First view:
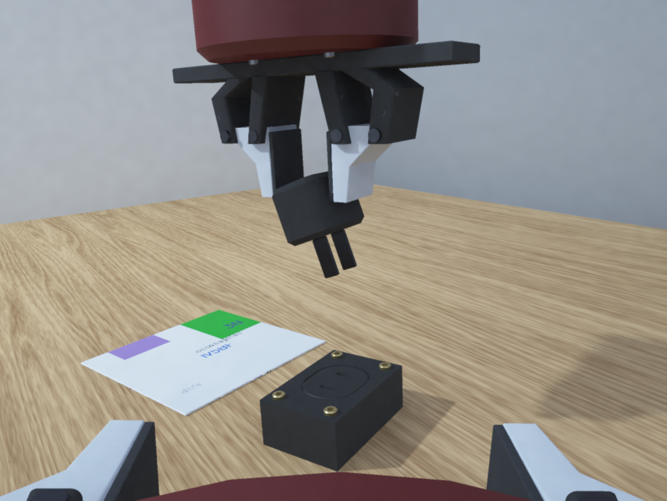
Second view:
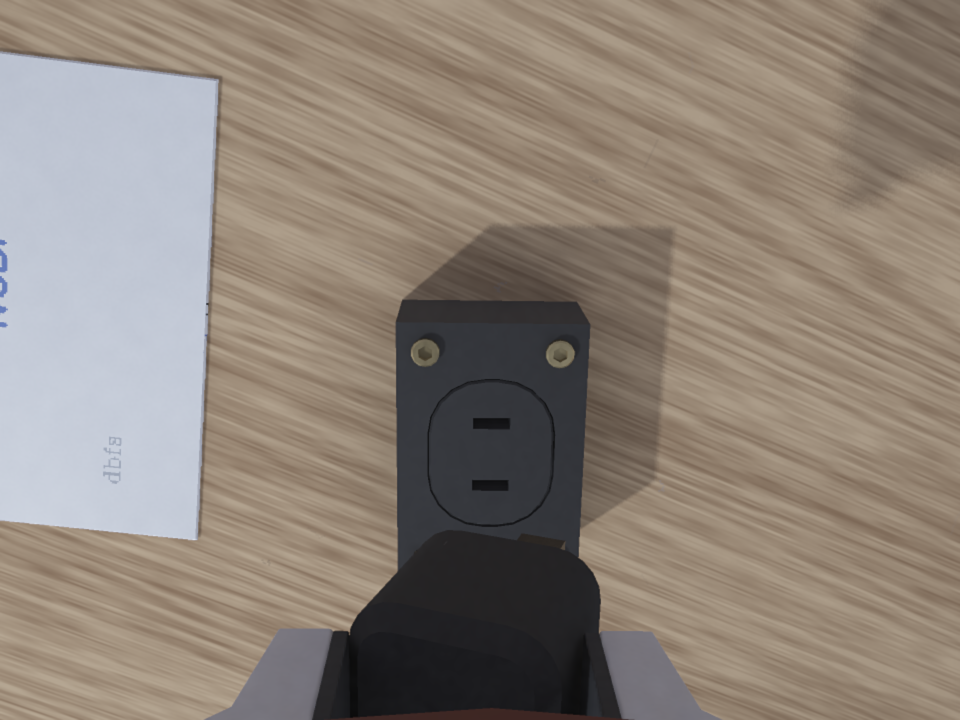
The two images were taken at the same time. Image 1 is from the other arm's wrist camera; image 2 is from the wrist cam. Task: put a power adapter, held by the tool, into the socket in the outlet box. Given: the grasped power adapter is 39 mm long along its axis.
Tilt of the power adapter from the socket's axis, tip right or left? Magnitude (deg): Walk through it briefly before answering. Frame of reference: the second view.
Tip at (541, 581)
30 mm back along its center line: (470, 703)
If it were straight, that would be at (565, 718)
The difference has a component of 92.7 px left
At about 8.99 px/mm, that's 92.7 / 8.99 = 10.3 mm
Its tail end leans asin(10.3 / 30) = 20° that way, so its tip points right
Answer: right, 20°
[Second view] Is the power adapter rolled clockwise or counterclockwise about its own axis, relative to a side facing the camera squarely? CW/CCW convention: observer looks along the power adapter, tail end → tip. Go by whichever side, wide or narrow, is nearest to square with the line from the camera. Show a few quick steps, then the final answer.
Across its tip, its midline runs from (520, 577) to (563, 585)
Square to the camera, that would run from (522, 569) to (561, 593)
So it's rolled about 25° counterclockwise
Answer: counterclockwise
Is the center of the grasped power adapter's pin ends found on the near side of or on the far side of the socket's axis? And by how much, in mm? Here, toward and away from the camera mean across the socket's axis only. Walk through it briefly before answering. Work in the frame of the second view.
The second view: tip at (541, 581), socket at (491, 454)
The first view: tip at (341, 272), socket at (335, 381)
Let g be the gap along the axis, d the offset away from the second view's camera, and s the offset to the right in the second view
s ≈ 5.6 mm
In the second view it looks 18.5 mm out along the axis: 0.37 g + 0.93 d - 0.04 s = 18.5
In the first view it looks 41.5 mm out along the axis: 0.89 g - 0.41 d - 0.2 s = 41.5
Solving: g = 48.3 mm, d = 0.9 mm
Answer: far side, 0.9 mm
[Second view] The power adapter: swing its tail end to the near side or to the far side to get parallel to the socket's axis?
far side
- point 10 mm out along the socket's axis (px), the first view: (334, 359)
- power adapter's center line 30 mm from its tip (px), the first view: (316, 200)
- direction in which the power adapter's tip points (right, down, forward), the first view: [0.33, 0.94, 0.03]
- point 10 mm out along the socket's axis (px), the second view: (492, 475)
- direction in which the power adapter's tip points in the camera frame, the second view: [0.33, -0.23, 0.91]
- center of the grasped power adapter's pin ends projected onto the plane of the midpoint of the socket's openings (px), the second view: (520, 455)
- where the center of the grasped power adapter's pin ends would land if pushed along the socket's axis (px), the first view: (346, 384)
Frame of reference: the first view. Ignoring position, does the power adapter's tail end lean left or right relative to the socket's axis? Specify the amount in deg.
left, 16°
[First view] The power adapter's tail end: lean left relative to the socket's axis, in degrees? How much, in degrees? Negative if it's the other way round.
16
